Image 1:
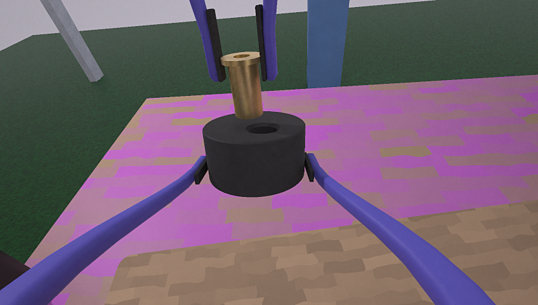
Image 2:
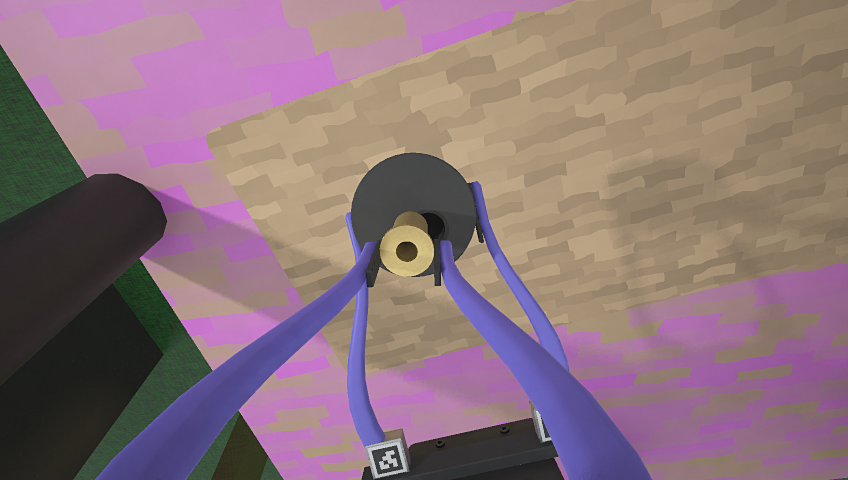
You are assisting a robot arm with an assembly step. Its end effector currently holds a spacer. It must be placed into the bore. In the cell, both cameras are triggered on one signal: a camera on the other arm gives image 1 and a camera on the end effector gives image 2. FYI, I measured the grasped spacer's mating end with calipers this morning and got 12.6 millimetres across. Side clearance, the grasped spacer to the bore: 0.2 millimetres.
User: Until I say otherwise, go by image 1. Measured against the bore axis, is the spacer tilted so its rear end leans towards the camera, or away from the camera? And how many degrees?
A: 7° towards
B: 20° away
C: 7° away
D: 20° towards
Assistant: A
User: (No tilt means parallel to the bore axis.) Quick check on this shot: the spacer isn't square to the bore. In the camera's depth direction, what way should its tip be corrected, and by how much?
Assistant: Toward the camera, 7°
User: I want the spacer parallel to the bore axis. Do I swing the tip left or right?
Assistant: left
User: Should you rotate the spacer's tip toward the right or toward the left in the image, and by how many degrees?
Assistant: Toward the left, 3°
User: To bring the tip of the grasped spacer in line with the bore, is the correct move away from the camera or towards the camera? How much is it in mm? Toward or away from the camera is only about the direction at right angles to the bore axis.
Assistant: 3.6 mm towards
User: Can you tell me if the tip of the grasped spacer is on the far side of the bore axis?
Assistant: yes
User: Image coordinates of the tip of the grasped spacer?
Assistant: (249, 113)
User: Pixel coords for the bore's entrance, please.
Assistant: (263, 127)
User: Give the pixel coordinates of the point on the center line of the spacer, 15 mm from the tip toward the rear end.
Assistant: (244, 80)
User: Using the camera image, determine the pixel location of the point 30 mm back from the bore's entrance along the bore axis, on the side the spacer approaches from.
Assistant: (259, 56)
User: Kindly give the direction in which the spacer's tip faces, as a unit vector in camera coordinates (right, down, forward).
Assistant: [0.08, 0.84, 0.53]
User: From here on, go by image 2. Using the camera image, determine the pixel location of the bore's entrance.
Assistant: (428, 229)
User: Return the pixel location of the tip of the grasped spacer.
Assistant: (410, 228)
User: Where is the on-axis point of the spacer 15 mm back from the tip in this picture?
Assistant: (408, 241)
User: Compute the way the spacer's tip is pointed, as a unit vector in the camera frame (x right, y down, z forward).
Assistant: [0.01, -0.34, 0.94]
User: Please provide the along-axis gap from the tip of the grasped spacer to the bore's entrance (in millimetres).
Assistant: 5.9
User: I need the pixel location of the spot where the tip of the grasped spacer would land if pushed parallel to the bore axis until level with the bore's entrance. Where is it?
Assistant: (411, 225)
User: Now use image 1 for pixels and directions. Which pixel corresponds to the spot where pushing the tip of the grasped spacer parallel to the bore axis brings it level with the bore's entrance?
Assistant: (250, 126)
